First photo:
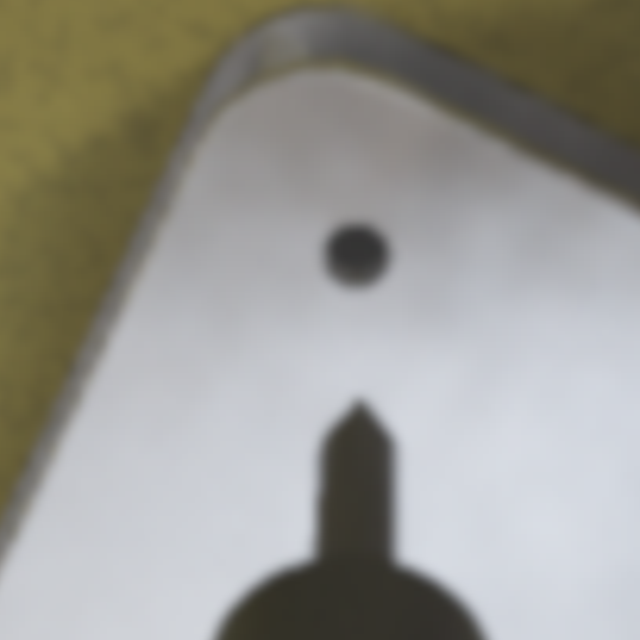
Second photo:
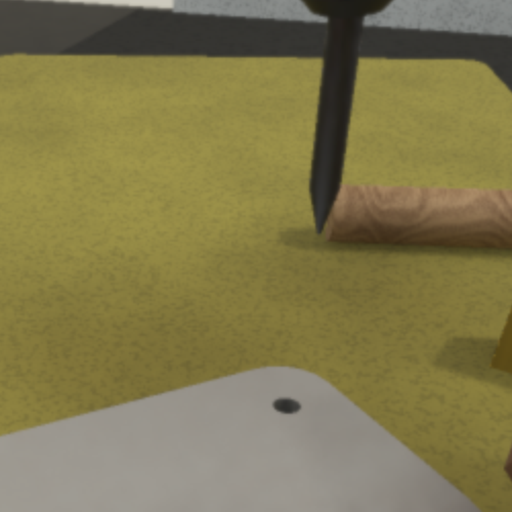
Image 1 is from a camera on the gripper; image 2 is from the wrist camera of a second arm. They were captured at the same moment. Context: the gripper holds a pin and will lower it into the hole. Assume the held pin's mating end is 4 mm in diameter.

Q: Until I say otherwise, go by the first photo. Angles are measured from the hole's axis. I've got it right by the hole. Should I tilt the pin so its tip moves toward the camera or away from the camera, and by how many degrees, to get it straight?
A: Tip away from the camera, 4°

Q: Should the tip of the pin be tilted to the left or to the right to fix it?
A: The tip should be tilted to the left.
